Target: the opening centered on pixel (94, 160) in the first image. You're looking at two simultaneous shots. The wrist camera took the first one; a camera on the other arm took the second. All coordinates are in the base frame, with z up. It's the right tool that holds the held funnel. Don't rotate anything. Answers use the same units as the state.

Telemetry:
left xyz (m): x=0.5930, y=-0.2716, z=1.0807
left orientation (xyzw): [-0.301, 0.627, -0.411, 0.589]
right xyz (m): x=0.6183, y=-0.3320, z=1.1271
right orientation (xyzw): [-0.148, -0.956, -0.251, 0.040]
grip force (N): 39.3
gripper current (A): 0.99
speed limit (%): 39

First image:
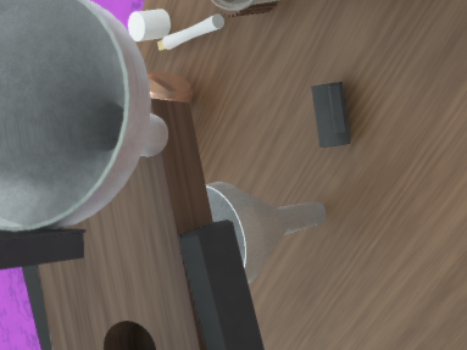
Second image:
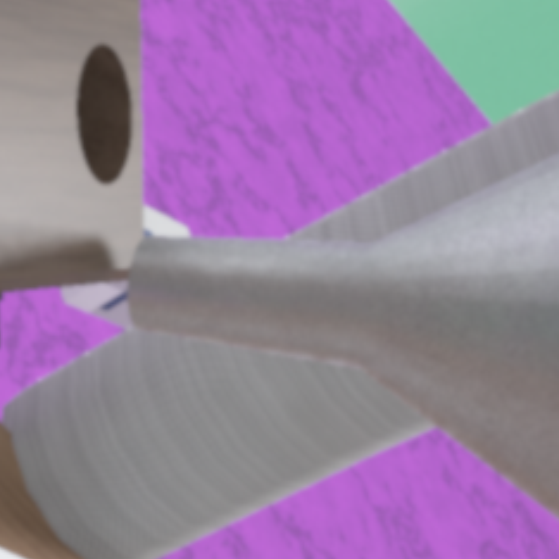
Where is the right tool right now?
x=0.6183, y=-0.3320, z=1.1271
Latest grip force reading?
39.3 N
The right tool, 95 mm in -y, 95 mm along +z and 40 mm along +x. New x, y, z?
x=0.6583, y=-0.4270, z=1.2221
